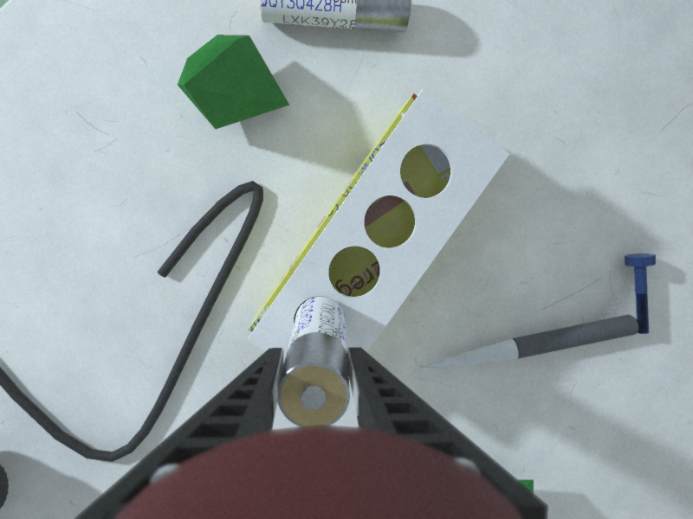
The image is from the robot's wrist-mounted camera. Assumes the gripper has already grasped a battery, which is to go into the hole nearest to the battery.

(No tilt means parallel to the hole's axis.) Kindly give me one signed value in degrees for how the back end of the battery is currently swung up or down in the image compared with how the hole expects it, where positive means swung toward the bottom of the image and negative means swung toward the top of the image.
+5°
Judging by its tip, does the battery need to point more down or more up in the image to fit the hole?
down
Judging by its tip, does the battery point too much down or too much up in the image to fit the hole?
up
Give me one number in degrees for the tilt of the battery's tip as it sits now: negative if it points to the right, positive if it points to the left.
-2°
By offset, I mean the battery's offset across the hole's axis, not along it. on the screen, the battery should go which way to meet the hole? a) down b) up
a
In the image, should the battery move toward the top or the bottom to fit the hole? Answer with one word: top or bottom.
bottom
